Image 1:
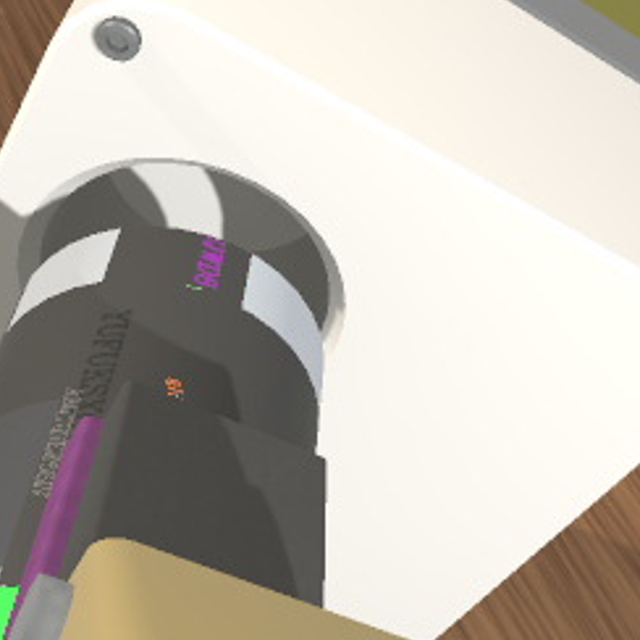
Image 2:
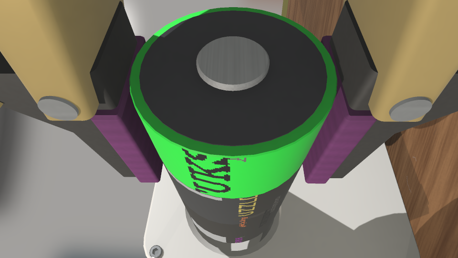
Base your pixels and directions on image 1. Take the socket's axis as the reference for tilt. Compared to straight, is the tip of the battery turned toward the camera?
No

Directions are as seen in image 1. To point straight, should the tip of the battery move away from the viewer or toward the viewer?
toward

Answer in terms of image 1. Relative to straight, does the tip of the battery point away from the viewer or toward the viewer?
away

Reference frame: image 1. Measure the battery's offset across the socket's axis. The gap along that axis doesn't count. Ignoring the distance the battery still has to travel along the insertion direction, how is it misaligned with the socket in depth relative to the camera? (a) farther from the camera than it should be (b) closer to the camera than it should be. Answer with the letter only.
b

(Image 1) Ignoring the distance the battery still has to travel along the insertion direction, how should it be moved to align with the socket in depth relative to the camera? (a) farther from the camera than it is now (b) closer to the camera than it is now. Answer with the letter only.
a
